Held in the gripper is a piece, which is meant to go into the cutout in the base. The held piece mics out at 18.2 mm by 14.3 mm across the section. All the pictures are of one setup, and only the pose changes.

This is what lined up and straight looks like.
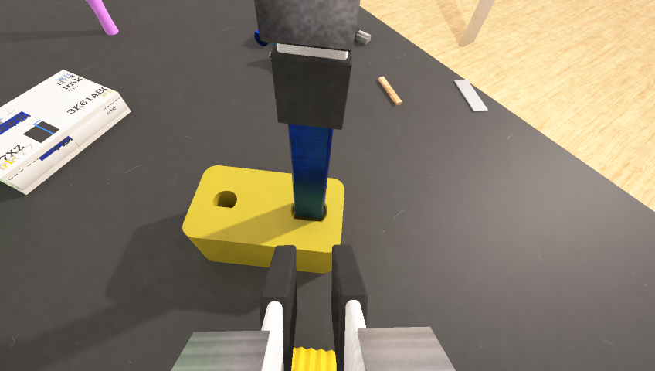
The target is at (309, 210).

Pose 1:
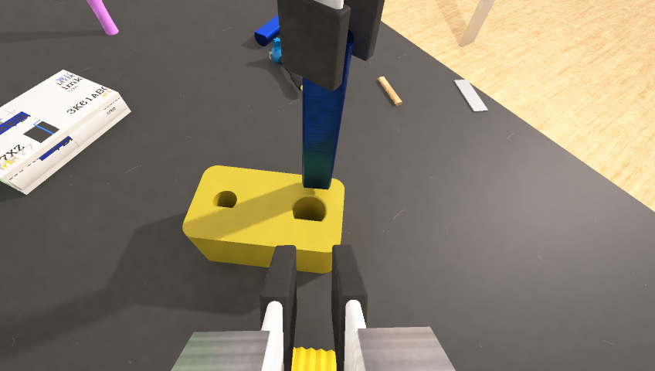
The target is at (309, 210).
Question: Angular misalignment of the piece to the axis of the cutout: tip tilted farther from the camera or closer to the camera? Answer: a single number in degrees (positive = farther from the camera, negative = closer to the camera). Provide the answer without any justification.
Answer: 0
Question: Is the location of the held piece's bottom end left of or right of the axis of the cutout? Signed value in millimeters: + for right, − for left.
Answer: 3.9
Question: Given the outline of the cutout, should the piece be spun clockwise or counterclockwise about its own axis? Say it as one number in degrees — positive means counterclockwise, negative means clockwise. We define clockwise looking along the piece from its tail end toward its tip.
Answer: -2
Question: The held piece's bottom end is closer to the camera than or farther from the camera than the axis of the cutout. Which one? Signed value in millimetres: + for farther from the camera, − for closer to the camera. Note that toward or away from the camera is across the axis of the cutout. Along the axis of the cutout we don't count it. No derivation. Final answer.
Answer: 15.9
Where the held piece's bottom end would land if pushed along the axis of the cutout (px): (316, 188)

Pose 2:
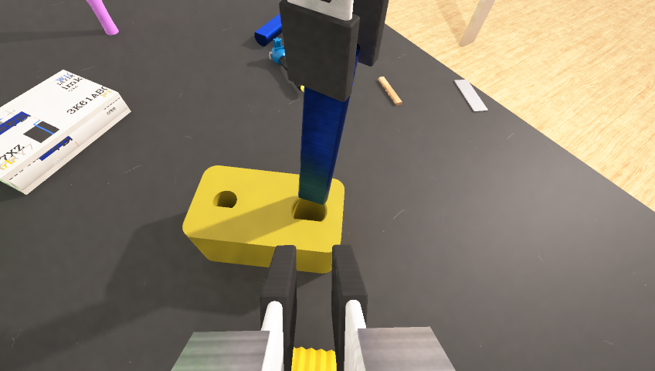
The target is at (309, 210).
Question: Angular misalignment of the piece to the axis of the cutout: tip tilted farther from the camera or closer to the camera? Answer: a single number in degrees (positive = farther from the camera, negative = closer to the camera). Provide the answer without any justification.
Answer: -2
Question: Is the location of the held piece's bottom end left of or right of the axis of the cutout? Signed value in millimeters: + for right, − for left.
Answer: 2.2
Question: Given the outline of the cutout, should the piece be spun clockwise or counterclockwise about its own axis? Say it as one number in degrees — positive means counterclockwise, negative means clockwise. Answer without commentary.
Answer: 10
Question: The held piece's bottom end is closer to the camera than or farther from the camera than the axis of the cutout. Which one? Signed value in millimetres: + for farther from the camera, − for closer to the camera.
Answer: 6.0
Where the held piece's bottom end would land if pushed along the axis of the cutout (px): (313, 201)

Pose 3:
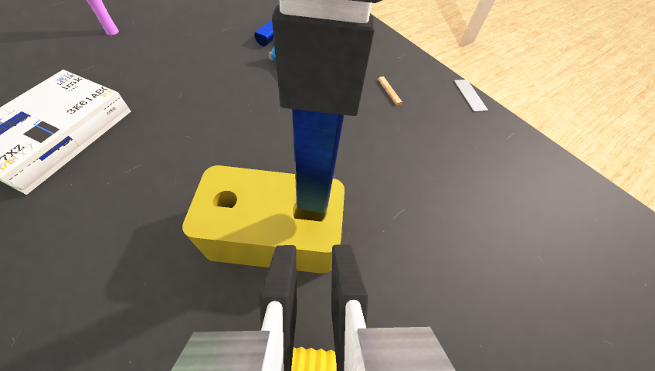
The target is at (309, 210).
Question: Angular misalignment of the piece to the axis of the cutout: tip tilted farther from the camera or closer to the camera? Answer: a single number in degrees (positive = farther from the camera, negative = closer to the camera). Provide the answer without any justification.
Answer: 3
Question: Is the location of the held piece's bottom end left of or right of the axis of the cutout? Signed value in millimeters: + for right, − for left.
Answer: 1.7
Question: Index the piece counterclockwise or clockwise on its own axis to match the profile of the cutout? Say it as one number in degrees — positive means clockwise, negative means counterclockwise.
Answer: -5
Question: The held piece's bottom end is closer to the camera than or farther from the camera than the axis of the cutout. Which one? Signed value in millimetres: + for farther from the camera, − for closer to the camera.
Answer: -2.8
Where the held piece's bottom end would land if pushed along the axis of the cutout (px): (311, 214)

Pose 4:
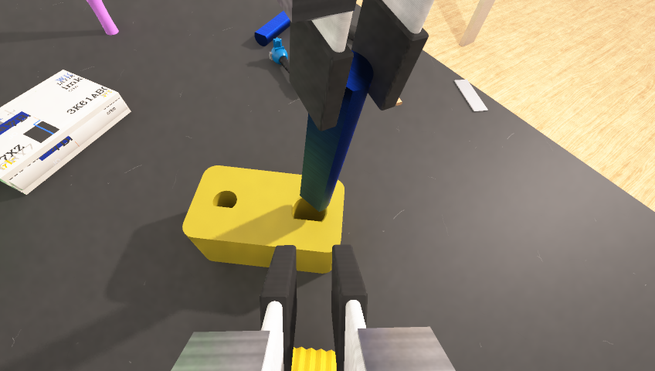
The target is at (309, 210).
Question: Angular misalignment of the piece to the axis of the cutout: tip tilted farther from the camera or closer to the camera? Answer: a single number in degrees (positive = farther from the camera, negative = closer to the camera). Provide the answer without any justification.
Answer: 6
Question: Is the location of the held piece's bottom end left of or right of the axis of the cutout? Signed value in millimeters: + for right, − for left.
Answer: 3.2
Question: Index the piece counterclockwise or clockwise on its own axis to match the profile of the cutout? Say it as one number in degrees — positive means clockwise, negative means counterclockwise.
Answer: -34
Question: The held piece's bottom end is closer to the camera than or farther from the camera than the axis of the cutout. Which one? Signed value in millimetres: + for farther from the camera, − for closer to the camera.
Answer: 2.1
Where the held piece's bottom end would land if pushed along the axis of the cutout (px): (314, 207)

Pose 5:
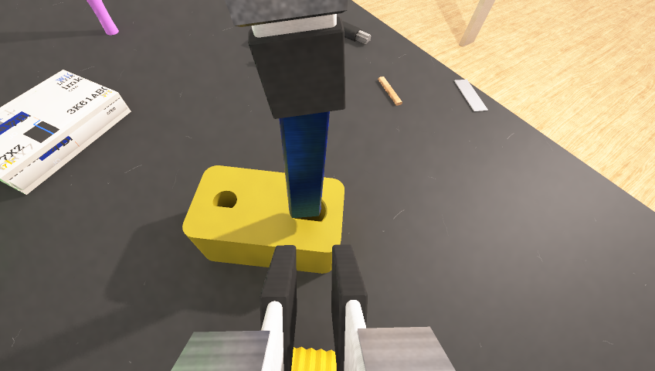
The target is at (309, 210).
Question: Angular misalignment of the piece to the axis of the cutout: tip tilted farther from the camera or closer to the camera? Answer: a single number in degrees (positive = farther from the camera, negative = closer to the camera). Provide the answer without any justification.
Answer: 0
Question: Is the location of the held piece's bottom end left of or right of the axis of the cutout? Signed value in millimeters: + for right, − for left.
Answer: -2.6
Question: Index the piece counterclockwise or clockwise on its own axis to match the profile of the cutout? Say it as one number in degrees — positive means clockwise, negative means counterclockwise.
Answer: 12
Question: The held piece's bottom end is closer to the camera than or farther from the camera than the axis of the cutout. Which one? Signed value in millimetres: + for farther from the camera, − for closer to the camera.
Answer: -4.9
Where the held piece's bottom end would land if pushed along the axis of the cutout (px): (304, 217)

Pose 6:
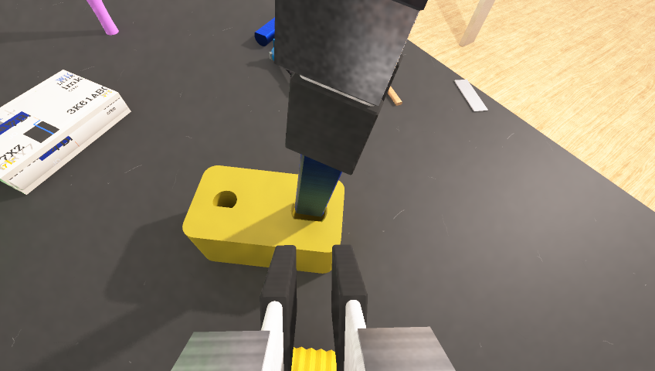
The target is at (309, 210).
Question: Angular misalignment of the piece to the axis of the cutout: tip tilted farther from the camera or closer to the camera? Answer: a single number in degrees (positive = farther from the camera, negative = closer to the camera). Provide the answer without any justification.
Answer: 11
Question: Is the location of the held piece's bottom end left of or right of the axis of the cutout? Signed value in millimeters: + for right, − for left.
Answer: 0.4
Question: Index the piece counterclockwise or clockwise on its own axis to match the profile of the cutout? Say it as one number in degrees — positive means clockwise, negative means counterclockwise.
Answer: 0
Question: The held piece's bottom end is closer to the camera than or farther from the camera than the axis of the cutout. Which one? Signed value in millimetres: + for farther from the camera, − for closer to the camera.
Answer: 0.0
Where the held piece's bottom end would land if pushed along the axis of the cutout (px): (309, 210)

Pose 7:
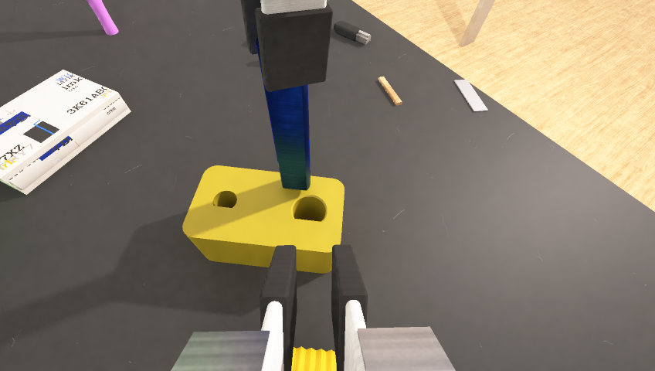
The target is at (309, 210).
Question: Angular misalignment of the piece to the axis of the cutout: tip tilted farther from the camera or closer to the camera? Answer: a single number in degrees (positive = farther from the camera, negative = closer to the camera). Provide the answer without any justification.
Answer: 0
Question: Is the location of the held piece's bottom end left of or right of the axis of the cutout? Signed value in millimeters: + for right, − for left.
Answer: -7.7
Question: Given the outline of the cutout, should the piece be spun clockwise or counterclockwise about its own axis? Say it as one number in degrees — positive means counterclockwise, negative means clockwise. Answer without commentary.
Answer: 0
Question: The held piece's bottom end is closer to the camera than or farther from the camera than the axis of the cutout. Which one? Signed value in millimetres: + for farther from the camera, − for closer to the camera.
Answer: 17.5
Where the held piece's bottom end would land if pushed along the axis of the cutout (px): (296, 186)
